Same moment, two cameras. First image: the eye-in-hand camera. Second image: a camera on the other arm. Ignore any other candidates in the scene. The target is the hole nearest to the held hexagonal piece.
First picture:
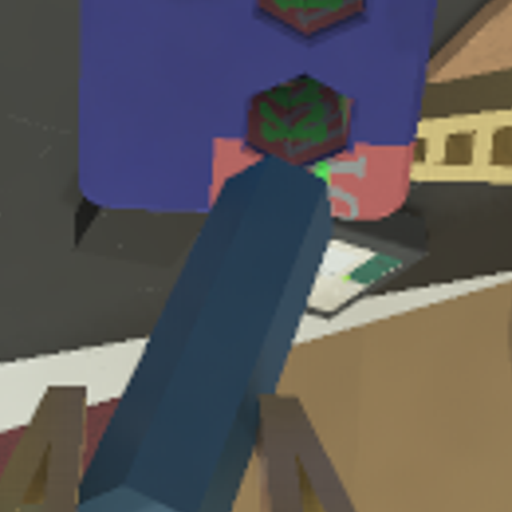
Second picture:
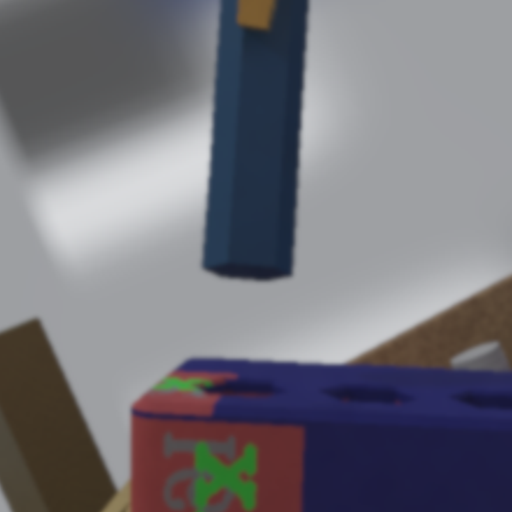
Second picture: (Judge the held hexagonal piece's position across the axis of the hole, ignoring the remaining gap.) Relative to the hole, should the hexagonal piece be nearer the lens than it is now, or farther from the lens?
Nearer
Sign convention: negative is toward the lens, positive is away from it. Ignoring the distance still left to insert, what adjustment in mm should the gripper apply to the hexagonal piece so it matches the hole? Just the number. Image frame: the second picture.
-3.1
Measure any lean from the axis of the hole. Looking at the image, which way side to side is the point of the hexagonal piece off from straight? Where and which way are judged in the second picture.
Left
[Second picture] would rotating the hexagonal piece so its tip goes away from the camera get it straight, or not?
yes
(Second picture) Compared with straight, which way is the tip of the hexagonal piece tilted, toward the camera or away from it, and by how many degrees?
Toward the camera, 16°
